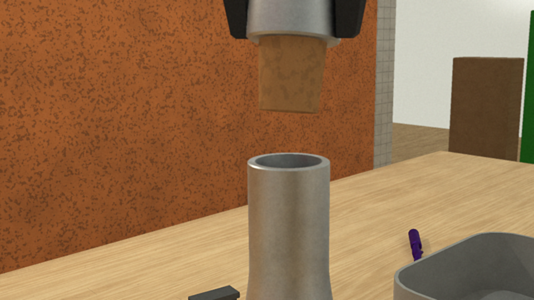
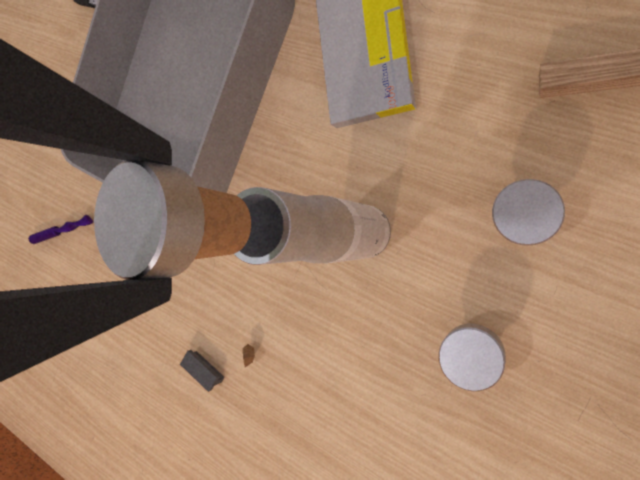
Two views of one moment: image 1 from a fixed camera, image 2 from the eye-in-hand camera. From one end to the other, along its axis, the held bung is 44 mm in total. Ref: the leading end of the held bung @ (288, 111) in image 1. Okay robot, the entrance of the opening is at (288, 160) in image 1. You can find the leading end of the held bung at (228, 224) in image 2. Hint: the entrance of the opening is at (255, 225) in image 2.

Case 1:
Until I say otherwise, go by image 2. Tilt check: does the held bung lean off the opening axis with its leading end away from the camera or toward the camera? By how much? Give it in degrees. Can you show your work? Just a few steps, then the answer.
Leading end at (228, 224)
30 mm back along its center line: (164, 221)
If it were straight, that would be at (176, 221)
The difference has a component of 13.2 px away from the camera
At about 2.34 px/mm, that's 13.2 / 2.34 = 5.6 mm
Its back end leans asin(5.6 / 30) = 11° that way, so its leading end points toward the camera
=> Toward, 11°

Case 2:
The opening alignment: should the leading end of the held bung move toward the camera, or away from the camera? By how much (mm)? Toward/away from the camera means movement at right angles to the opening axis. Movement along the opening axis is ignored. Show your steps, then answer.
Image 2: leading end at (228, 224), opening at (255, 225)
Image 1: leading end at (288, 111), opening at (288, 160)
Let g be the gap along the axis, d the offset away from image 2's camera, and s the offset downward in image 2
s ≈ 0.0 mm
In image 2 it looks 10.6 mm out along the axis: 0.52 g + 0.85 d = 10.6
In image 1 it looks 20.0 mm out along the axis: 0.98 g + 0.19 d + 0.09 s = 20.0
Solving: g = 20.4 mm, d = 0.0 mm
=> 0.0 mm

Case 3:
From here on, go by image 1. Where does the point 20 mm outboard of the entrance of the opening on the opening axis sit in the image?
(288, 112)

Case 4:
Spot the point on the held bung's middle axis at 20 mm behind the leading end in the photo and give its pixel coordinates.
(291, 62)

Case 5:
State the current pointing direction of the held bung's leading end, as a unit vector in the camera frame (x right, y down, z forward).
[-0.07, 1.00, 0.02]

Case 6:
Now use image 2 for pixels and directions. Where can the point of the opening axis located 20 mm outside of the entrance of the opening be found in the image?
(228, 224)

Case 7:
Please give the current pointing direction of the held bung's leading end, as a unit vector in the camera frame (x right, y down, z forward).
[0.56, 0.00, 0.83]

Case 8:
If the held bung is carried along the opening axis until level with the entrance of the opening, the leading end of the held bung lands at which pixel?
(255, 225)

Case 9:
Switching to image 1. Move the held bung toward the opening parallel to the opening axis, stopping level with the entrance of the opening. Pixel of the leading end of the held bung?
(288, 160)
